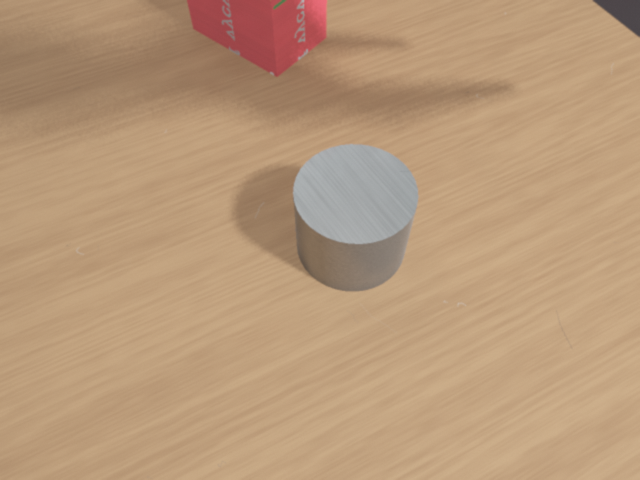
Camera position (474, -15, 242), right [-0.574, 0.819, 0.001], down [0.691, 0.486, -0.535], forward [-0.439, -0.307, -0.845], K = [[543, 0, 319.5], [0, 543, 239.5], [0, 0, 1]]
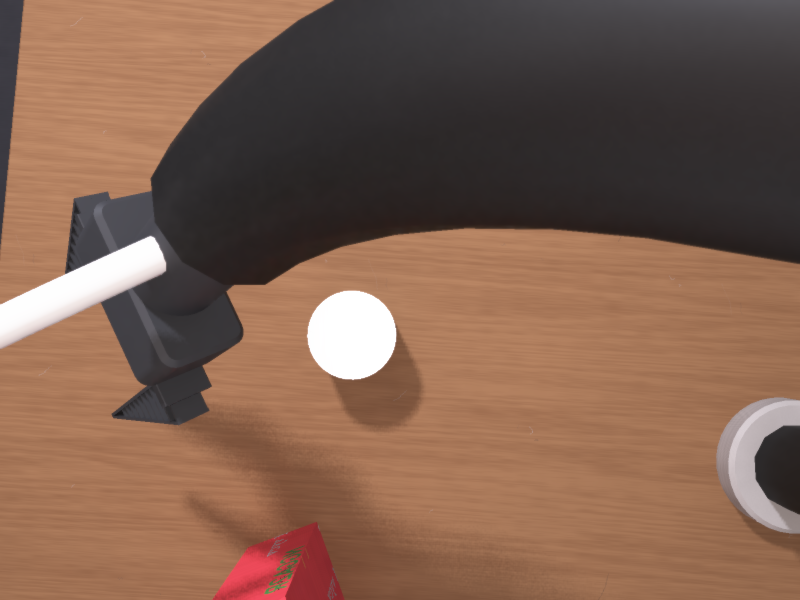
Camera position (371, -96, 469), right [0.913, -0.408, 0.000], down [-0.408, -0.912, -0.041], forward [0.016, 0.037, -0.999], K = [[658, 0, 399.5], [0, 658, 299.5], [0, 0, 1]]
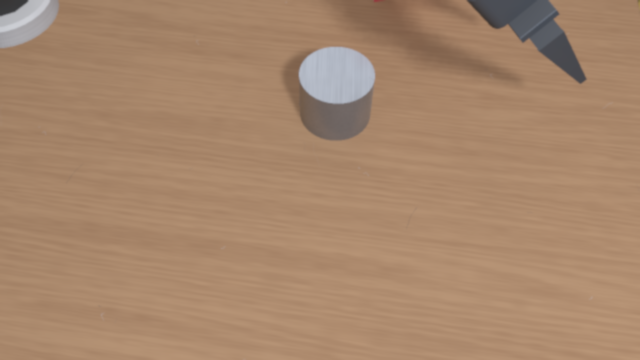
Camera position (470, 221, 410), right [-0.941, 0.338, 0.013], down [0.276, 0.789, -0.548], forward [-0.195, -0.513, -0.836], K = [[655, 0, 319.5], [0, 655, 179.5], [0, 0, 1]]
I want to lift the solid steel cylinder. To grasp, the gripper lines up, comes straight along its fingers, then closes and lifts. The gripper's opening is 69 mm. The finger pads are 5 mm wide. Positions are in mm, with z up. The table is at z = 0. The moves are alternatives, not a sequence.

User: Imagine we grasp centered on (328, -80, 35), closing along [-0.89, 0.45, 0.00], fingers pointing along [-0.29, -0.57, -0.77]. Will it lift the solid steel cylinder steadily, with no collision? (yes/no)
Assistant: no

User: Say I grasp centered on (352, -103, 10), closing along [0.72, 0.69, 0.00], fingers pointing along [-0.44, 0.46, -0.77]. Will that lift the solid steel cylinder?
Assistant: No

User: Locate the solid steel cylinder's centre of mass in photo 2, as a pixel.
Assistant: (354, 334)

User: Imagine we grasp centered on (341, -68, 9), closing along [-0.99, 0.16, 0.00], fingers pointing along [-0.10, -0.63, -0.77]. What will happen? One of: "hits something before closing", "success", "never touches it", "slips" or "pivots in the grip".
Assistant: slips

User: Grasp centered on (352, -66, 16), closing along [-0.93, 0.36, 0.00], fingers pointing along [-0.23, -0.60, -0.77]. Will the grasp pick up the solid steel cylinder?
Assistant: No

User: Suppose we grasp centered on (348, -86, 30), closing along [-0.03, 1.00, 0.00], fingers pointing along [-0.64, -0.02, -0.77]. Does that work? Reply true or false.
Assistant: true

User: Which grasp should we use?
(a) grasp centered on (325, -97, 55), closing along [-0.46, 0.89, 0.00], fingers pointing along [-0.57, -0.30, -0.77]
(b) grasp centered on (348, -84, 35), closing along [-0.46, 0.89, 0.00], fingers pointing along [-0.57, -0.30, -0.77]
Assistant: (b)

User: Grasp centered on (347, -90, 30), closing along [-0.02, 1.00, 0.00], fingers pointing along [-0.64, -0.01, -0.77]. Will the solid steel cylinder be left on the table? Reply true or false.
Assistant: false

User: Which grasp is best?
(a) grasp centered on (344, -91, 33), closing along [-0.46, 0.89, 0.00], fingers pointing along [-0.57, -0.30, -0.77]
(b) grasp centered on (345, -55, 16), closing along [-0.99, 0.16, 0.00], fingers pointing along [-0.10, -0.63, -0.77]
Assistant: (a)

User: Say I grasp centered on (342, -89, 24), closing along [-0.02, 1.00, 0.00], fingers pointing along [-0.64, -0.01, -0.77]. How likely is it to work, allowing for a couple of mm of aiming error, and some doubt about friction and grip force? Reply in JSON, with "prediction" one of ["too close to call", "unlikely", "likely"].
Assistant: {"prediction": "likely"}

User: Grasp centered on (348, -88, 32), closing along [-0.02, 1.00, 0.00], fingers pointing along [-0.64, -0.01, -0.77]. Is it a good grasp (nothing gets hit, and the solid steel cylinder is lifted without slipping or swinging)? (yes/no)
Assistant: yes
